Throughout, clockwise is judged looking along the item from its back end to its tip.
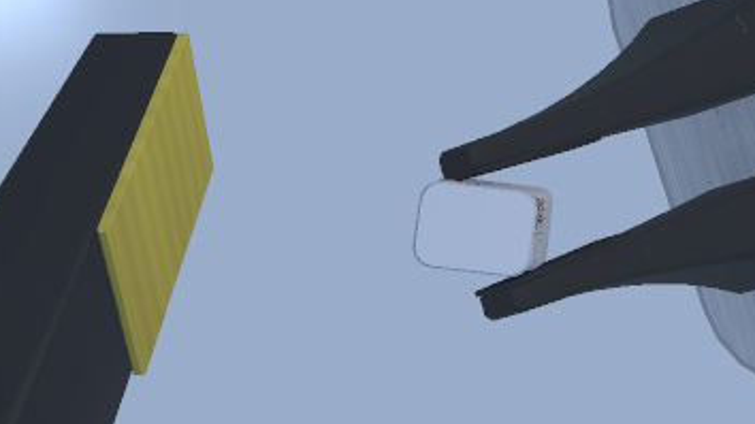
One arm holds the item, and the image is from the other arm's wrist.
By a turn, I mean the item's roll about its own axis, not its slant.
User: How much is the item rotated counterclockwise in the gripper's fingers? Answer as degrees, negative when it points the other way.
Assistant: 25
